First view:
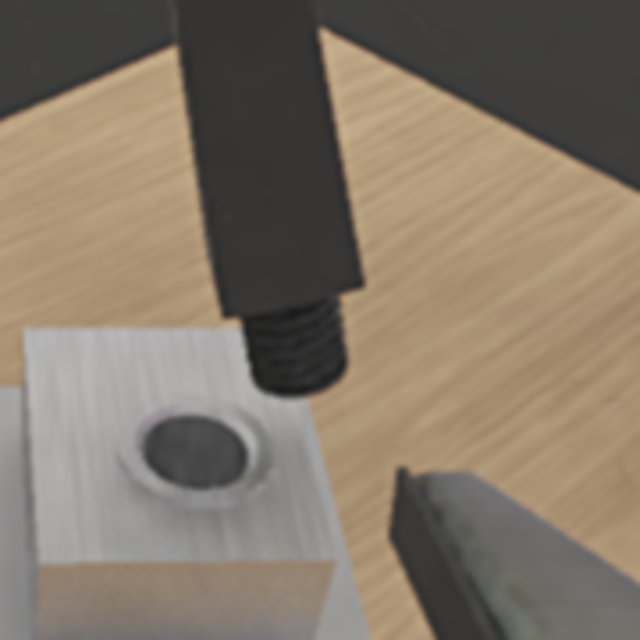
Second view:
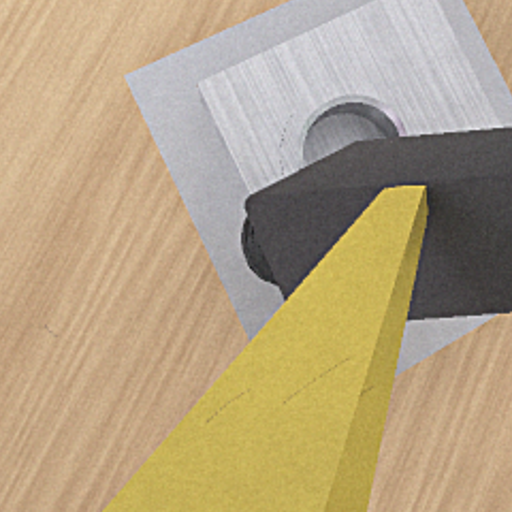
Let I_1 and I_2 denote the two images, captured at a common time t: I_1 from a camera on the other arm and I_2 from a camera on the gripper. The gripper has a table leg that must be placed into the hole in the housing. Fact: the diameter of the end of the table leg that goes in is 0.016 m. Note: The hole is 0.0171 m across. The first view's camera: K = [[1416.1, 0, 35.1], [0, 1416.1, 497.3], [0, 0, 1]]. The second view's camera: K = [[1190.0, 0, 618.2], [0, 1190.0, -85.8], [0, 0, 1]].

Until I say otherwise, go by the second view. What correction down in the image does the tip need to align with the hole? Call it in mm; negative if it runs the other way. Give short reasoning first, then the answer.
Tip at (287, 235), hole at (353, 150)
Gap along the axis ≈ 8.6 mm
Pushed straight in, it lands at (285, 236)
Its miss has a component of 87.4 px down in the image
Scale that way ≈ 5.96 px/mm
Offset = 87.4 / 5.96 = 14.7 mm
Final answer: -14.7

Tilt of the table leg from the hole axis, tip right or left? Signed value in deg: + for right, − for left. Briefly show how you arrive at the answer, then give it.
Tip at (287, 235)
50 mm back along its center line: (426, 223)
If it were straight, that would be at (305, 226)
The difference has a component of 123.0 px right
At about 7.98 px/mm, that's 123.0 / 7.98 = 15.4 mm
Its back end leans asin(15.4 / 50) = 18° that way, so its tip points left
Final answer: -18

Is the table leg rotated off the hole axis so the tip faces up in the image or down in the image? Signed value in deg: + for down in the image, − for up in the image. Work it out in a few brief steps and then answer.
Tip at (287, 235)
50 mm back along its center line: (426, 223)
If it were straight, that would be at (305, 226)
The difference has a component of 4.1 px up in the image
At about 8.14 px/mm, that's 4.1 / 8.14 = 0.5 mm
Its back end leans asin(0.5 / 50) = 1° that way, so its tip points down in the image
Final answer: +1
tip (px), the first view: (299, 371)
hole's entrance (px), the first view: (196, 445)
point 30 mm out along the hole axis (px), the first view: (221, 294)
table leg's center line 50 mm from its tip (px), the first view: (250, 72)
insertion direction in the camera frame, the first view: [-0.04, 0.69, 0.72]
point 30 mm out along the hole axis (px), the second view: (372, 132)
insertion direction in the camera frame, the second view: [-0.30, 0.27, 0.92]
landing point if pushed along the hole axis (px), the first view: (290, 412)

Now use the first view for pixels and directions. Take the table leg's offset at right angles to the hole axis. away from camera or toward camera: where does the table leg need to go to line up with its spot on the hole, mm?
toward camera, 11.9 mm

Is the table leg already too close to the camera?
No
